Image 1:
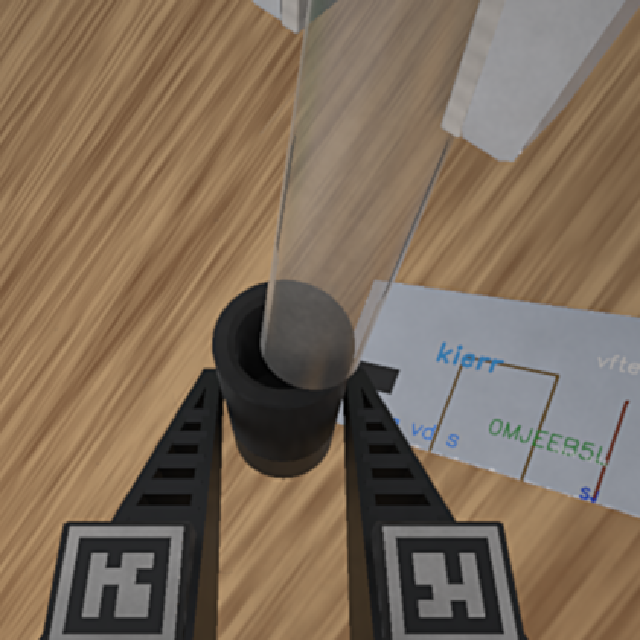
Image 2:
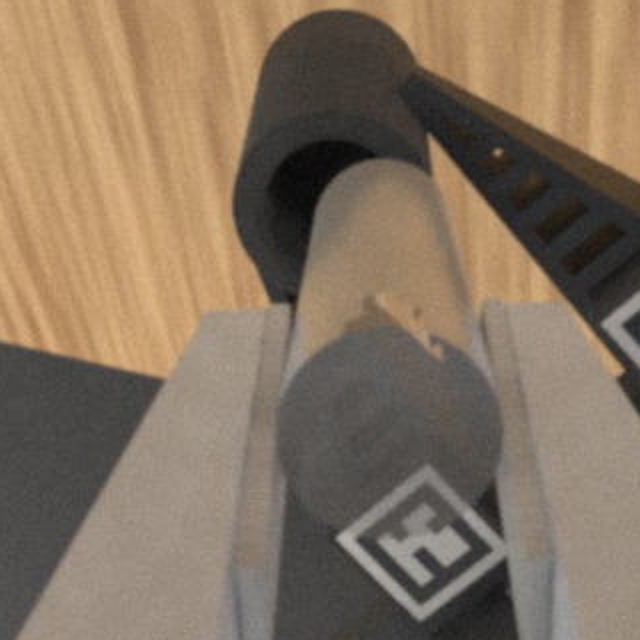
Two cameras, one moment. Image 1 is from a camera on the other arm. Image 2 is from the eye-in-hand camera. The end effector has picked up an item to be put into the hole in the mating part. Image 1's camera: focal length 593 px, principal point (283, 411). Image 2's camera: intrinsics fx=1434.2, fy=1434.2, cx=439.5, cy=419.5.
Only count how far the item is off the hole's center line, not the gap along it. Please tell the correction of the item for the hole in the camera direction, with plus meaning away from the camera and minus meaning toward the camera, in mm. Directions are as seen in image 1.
+3 mm

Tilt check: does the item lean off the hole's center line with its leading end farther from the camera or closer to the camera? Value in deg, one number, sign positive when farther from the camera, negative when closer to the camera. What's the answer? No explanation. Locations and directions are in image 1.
-8

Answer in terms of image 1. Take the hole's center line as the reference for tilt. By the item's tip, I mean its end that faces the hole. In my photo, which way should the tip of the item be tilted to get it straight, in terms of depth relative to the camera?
Away from the camera
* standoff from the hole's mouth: 5 mm
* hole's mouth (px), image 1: (283, 340)
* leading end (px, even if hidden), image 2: (383, 226)
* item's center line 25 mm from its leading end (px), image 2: (385, 284)
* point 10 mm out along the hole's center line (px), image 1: (283, 307)
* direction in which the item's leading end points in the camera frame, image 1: [-0.11, 0.45, 0.88]
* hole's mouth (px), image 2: (334, 211)
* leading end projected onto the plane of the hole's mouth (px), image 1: (308, 362)
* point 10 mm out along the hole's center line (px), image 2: (332, 246)
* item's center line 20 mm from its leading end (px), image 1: (336, 253)

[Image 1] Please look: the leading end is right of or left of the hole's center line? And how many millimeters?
4 mm right

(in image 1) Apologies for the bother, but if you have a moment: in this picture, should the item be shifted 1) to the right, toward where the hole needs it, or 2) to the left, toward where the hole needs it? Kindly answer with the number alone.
2
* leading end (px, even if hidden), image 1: (310, 348)
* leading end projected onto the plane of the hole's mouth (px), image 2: (383, 210)

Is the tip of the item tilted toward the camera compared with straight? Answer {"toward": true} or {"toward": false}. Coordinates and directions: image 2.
{"toward": false}

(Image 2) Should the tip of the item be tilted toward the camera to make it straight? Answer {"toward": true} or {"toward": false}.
{"toward": true}
